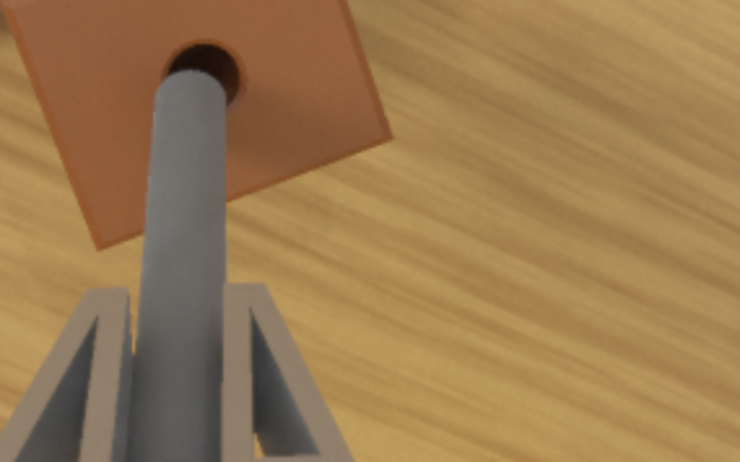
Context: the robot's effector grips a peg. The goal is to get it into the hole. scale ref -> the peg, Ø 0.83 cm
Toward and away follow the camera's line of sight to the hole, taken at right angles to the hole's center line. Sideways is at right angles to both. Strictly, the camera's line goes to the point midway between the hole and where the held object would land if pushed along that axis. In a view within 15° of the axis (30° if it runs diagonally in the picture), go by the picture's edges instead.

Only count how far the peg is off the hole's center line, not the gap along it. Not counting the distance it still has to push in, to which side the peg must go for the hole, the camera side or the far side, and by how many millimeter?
To the camera side, 1 mm.

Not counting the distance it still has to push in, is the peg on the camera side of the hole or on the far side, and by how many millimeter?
On the far side, 1 mm.

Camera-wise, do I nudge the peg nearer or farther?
nearer

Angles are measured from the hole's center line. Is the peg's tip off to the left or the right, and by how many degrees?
The right, 11°

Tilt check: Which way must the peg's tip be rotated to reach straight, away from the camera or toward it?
The tip must be rotated 10° away from the camera.

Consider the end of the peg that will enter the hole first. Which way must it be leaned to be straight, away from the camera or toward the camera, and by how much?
Away from the camera, 10°

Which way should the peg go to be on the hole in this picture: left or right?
right

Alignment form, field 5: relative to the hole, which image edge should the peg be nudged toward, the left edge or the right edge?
Right edge

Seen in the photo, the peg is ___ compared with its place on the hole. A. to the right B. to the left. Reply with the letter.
B
